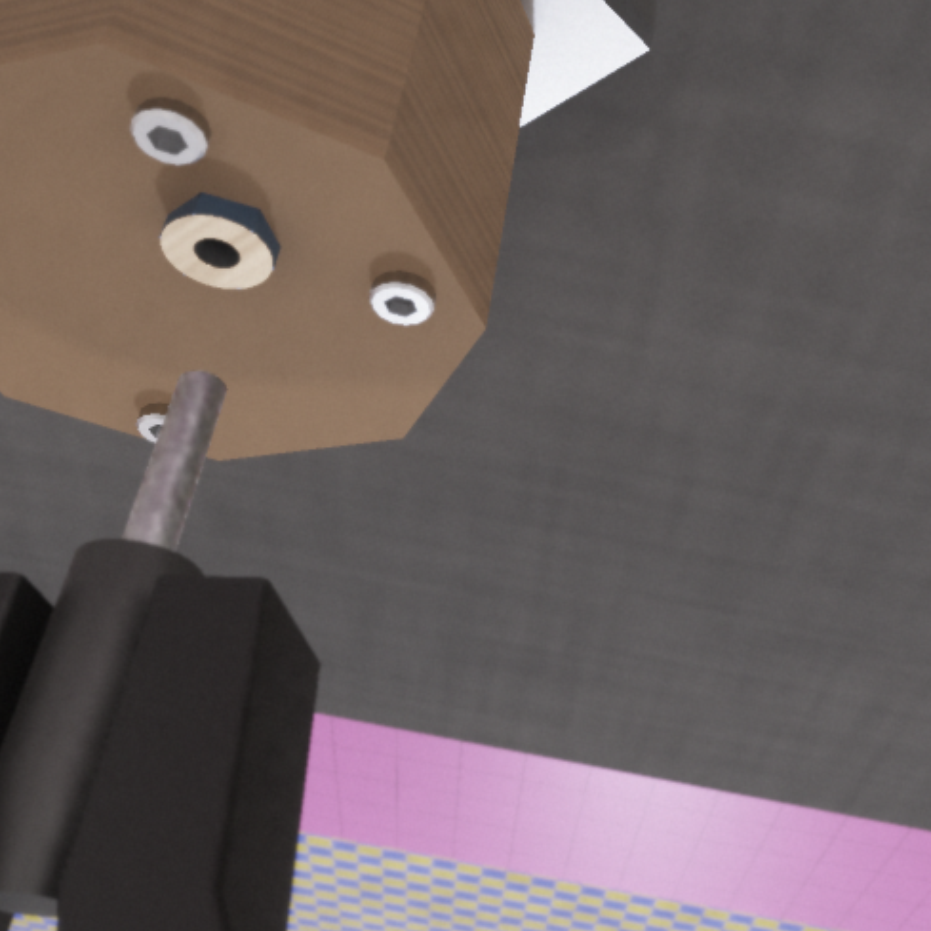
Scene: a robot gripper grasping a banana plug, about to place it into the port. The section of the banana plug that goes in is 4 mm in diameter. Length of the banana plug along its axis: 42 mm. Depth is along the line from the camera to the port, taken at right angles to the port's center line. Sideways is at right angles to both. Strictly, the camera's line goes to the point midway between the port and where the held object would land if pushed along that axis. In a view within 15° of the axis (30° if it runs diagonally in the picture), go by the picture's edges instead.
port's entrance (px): (217, 253)
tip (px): (204, 379)
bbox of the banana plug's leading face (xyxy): [187, 369, 221, 389]
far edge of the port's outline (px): (212, 266)
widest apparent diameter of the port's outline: 49 px
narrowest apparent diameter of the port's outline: 28 px
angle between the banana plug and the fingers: 0°
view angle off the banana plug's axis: 57°
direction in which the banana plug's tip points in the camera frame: [0.05, -0.78, 0.62]
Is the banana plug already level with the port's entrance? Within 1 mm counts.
no
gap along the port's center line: 14 mm
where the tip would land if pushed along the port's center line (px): (246, 253)
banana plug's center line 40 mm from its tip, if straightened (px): (39, 874)
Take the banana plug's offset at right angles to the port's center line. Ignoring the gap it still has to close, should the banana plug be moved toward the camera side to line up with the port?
No
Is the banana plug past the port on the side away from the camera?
No
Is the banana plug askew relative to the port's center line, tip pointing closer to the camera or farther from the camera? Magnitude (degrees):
0°
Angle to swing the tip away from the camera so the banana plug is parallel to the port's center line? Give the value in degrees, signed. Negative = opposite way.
0
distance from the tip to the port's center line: 3 mm
